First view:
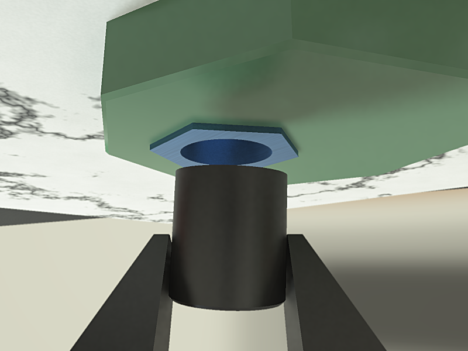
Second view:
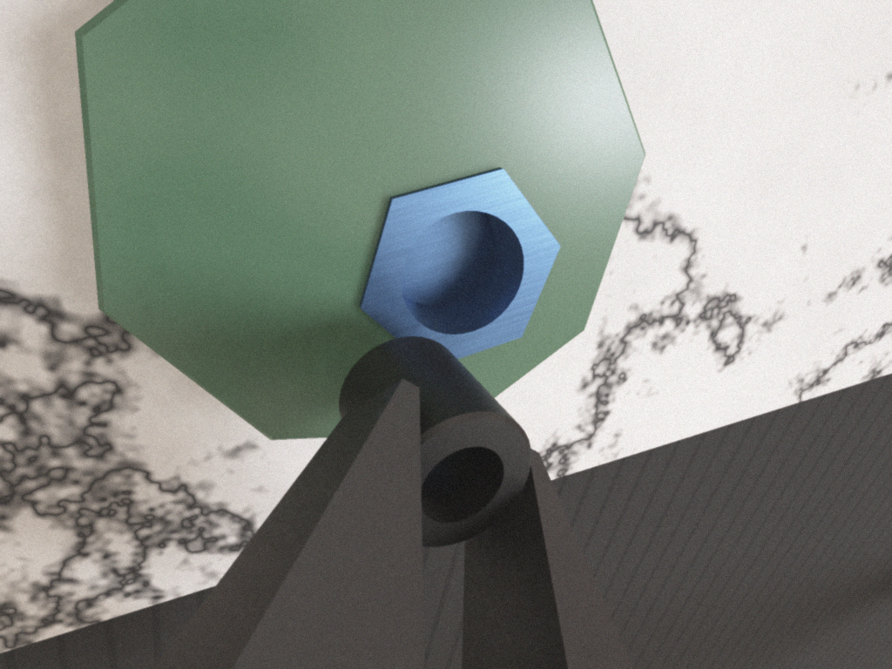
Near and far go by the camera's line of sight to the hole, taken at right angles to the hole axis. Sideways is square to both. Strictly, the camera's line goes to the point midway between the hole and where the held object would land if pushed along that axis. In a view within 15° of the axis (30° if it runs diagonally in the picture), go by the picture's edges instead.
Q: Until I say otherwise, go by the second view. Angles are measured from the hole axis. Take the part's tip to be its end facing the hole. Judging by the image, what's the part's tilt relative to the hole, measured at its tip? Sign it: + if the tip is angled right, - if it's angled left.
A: -5°

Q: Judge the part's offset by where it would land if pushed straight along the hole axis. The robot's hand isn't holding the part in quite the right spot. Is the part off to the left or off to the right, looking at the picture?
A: It's off to the left.

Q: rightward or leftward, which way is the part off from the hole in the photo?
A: leftward

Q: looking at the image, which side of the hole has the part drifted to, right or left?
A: left

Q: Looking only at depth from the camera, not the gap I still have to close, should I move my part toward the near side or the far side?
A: Toward the near side.

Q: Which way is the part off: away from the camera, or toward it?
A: away

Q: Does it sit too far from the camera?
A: Yes.
